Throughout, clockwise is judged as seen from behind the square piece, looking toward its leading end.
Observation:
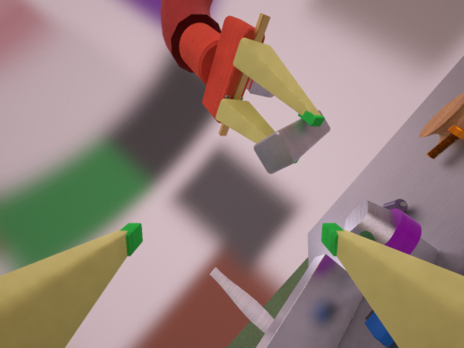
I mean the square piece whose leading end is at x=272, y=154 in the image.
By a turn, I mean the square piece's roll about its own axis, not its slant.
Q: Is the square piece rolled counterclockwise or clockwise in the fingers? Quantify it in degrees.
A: counterclockwise, 29°
